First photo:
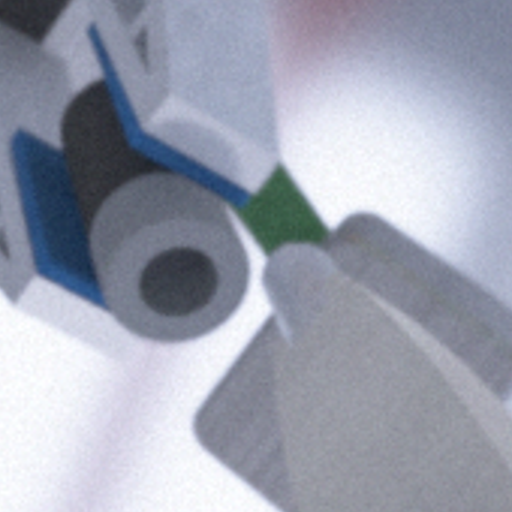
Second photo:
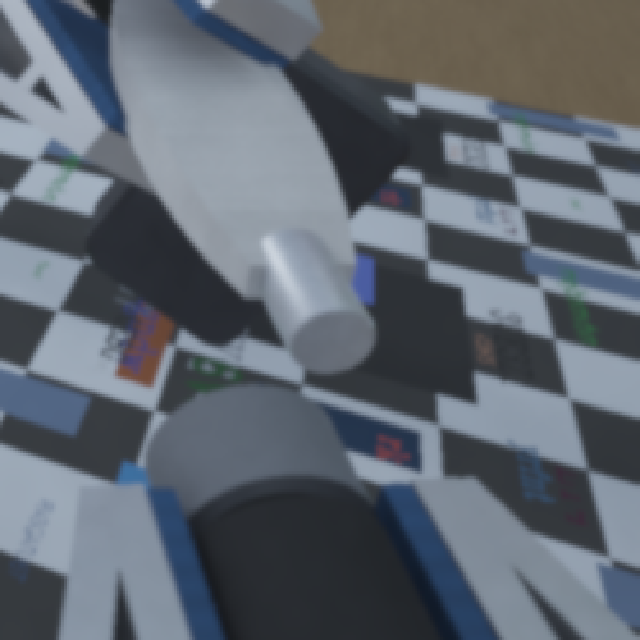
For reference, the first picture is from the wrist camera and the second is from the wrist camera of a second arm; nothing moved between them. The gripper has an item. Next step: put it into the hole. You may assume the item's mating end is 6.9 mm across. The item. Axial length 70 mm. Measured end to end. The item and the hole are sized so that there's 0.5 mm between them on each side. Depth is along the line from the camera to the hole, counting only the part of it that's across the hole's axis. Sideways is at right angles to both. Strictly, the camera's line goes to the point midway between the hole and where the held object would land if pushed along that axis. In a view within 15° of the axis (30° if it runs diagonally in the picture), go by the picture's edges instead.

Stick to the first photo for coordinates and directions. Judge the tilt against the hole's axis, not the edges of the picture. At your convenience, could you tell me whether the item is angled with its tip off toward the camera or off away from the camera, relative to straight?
Away
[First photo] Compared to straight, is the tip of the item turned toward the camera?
No
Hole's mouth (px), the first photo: (178, 282)
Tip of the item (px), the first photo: (295, 274)
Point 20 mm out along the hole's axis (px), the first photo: (227, 408)
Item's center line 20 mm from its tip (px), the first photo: (362, 395)
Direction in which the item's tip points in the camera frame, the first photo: [-0.04, -0.33, 0.94]
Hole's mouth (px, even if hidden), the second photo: (236, 448)
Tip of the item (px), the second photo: (332, 342)
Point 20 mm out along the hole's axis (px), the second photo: (171, 284)
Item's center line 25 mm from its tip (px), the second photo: (243, 176)
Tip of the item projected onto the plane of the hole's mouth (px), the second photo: (358, 388)
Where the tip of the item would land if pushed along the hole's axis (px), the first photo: (280, 247)
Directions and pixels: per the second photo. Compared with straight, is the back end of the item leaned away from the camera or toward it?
Away from the camera
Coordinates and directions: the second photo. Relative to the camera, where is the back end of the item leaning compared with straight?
Away from the camera
